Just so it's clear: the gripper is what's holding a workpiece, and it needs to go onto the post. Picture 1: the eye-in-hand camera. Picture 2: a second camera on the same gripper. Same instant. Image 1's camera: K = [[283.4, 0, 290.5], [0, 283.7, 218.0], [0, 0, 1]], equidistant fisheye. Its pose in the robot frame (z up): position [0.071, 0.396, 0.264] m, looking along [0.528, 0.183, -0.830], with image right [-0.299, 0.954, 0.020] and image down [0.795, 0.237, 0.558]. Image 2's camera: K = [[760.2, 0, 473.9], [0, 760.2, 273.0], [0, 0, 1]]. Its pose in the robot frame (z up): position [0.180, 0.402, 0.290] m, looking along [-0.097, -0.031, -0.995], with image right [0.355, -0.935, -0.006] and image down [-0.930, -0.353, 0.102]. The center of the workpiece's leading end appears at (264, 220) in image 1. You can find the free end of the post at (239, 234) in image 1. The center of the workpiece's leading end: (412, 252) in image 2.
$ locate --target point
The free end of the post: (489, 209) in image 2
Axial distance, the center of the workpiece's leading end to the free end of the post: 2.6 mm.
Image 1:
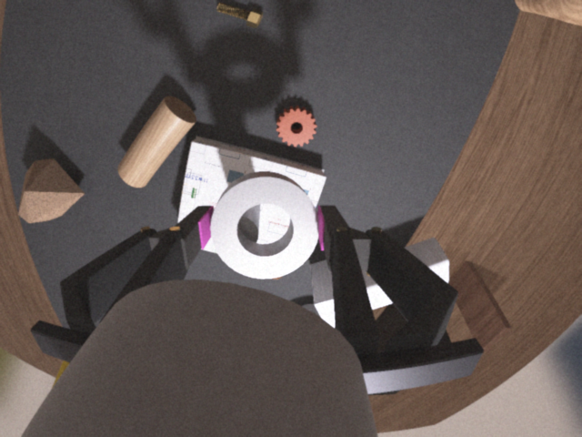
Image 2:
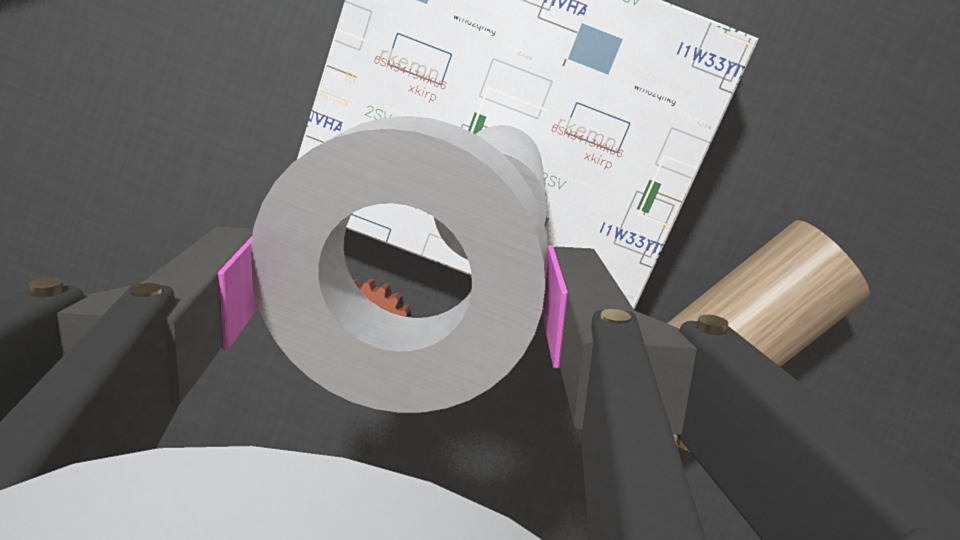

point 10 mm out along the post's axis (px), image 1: (237, 242)
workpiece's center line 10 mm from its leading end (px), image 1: (264, 226)
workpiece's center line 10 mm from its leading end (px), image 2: (402, 267)
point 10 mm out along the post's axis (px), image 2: (486, 219)
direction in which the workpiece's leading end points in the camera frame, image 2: [0.13, -0.33, 0.93]
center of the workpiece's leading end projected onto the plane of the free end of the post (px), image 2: (414, 249)
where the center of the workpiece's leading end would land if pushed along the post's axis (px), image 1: (264, 218)
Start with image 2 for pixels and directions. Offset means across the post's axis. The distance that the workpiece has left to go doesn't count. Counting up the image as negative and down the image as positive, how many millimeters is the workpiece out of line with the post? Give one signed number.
+9.2 mm
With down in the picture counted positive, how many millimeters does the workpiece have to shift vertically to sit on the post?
-9.2 mm
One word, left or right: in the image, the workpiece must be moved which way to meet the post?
right
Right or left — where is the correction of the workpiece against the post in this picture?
Right
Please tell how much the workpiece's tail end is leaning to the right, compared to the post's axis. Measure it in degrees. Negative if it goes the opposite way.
-3
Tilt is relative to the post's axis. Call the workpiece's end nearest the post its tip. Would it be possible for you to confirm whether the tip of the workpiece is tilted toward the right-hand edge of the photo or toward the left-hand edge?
It is tilted toward the right-hand edge.
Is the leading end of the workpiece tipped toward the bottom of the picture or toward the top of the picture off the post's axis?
up
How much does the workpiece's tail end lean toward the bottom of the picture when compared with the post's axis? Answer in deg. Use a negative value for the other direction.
4
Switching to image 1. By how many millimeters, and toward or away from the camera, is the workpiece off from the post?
12.6 mm toward the camera.
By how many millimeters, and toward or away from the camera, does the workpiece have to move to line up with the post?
12.6 mm away from the camera.
